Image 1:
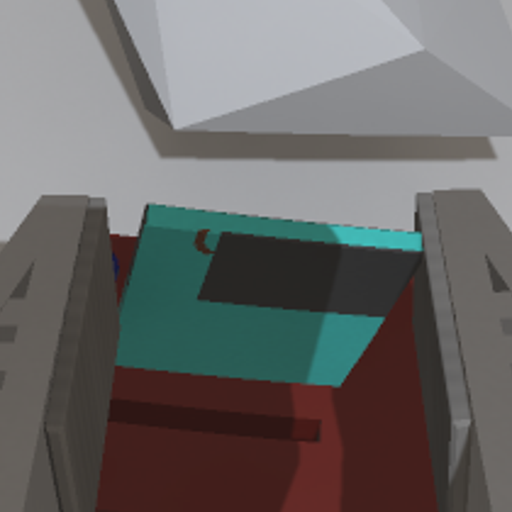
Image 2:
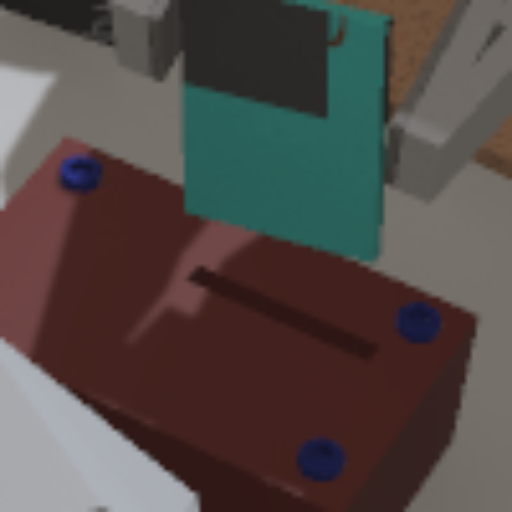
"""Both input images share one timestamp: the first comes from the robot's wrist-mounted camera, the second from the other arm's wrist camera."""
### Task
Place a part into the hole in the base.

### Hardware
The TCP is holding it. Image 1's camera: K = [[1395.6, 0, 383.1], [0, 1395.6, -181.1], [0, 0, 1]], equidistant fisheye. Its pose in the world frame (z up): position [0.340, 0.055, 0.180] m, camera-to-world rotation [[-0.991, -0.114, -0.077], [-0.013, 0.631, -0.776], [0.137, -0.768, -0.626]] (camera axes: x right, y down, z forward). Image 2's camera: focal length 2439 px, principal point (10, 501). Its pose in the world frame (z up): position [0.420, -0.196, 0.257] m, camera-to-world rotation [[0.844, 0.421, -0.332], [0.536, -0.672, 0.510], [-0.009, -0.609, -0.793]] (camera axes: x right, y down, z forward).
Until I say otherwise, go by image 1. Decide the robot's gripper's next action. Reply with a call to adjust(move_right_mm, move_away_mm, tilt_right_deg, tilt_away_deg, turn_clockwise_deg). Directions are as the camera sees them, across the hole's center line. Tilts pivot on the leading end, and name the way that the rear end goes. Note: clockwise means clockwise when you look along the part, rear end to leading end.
adjust(-1.2, 0.0, -7, 5, 4)
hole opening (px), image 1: (208, 420)
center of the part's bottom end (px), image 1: (224, 368)
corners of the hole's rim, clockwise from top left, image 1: (97, 396), (321, 419), (320, 443), (94, 419)
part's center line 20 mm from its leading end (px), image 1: (261, 288)
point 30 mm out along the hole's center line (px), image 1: (220, 282)
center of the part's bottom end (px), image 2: (281, 233)
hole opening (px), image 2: (281, 312)
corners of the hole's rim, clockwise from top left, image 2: (198, 265), (379, 346), (368, 362), (186, 280)
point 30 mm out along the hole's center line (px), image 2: (303, 130)
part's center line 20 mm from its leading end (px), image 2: (283, 89)
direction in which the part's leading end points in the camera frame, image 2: [0.06, 0.72, 0.69]
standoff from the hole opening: 13.0 mm
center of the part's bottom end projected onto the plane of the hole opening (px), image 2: (272, 308)
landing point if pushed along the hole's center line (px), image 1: (219, 421)

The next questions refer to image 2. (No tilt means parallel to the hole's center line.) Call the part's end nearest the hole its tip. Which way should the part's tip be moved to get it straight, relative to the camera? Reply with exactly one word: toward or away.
away
